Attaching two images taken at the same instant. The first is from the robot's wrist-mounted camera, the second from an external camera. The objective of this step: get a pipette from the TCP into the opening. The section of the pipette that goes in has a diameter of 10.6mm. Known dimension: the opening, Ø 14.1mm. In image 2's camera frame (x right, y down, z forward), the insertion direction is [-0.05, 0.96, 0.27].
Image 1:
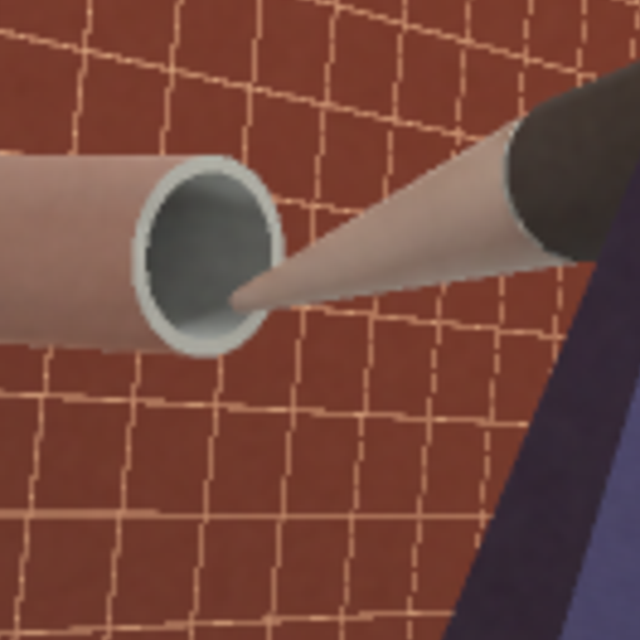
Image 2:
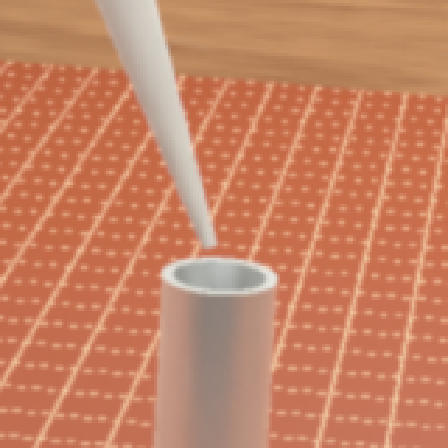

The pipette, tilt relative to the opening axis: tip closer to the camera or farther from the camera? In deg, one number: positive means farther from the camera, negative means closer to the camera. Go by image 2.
-12
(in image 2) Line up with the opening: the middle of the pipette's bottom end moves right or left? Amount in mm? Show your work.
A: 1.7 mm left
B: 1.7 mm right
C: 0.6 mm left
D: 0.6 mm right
Tip at x=209, y=247, opening at x=219, y=275
Gap along the axis ≈ 5.5 mm
Pushed straight in, it lands at x=207, y=282
Its miss has a component of 11.4 px left
Scale that way ≈ 6.83 px/mm
Offset = 11.4 / 6.83 = 1.7 mm
Answer: B
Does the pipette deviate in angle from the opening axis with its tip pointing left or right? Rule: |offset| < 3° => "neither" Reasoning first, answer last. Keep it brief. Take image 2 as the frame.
Tip at x=209, y=247
30 mm back along its center line: x=143, y=51
If it were straight, that would be at x=220, y=46
The difference has a component of 77.9 px left
At about 6.97 px/mm, that's 77.9 / 6.97 = 11.2 mm
Its rear end leans asin(11.2 / 30) = 22° that way, so its tip points right
Answer: Right
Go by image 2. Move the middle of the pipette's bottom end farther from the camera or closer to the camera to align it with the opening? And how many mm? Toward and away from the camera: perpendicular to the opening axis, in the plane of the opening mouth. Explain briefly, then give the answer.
Image 2: tip at x=209, y=247, opening at x=219, y=275
Image 1: tip at x=242, y=300, opening at x=210, y=255
Let g be the gap along the axis, d the offset away from image 2's camera, and s the offset to the right in image 2
s ≈ -1.7 mm
In image 2 it looks 4.1 mm out along the axis: 0.95 g + 0.31 d = 4.1
In image 1 it looks 3.6 mm across the axis (down is positive): -1.0 d - 0.04 s = 3.6
Solving: g = 5.5 mm, d = -3.5 mm
Answer: Farther, 3.5 mm
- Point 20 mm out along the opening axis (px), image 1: x=392, y=262
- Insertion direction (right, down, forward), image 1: [-0.87, 0.00, 0.49]
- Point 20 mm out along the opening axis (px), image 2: x=226, y=145
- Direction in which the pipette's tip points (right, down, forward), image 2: [0.32, 0.94, 0.05]
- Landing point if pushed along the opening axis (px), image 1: x=194, y=298
